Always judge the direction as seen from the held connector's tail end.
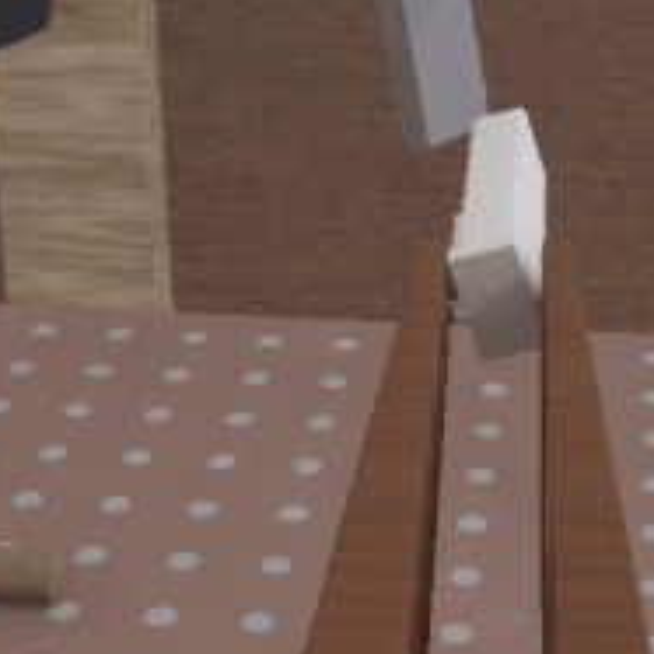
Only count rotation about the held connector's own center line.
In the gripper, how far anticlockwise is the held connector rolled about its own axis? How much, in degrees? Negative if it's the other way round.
17
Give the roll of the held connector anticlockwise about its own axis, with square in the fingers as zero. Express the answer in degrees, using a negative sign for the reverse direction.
17
